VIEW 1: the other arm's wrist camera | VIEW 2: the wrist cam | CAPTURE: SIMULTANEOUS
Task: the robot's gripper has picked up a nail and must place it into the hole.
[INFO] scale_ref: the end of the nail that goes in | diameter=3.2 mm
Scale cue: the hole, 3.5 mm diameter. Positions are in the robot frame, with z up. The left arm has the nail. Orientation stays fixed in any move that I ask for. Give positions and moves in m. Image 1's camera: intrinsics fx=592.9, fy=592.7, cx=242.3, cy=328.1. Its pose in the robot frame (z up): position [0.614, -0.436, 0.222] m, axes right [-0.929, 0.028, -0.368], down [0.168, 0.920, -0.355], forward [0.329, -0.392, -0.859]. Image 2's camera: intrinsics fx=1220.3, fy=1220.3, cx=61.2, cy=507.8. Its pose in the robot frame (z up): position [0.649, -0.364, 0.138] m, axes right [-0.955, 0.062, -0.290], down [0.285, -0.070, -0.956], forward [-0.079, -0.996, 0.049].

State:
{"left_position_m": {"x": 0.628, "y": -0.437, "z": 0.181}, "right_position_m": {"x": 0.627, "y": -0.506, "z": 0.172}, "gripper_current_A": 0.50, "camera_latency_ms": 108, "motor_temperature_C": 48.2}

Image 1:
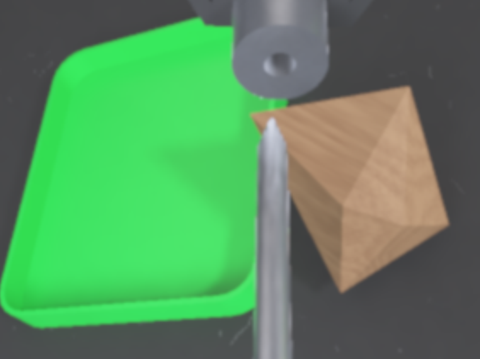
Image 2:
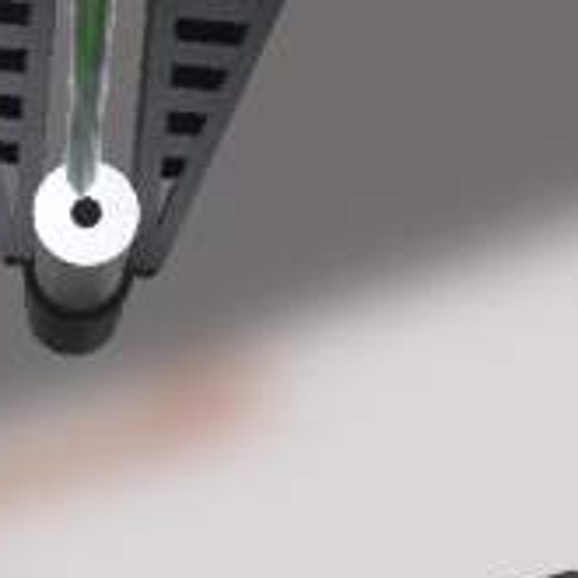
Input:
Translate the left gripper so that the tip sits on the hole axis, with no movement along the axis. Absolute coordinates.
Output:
{"x": 0.627, "y": -0.437, "z": 0.181}
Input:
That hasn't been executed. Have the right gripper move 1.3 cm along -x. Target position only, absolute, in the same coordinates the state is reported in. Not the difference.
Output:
{"x": 0.614, "y": -0.506, "z": 0.172}
